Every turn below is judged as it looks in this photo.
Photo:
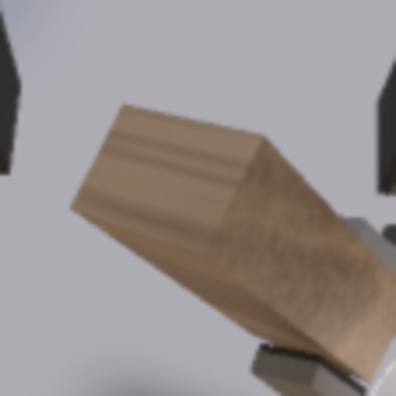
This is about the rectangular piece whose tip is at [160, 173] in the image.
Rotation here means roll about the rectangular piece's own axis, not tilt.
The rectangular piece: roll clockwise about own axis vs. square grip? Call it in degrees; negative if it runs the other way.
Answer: 9
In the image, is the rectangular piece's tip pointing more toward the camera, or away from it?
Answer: toward
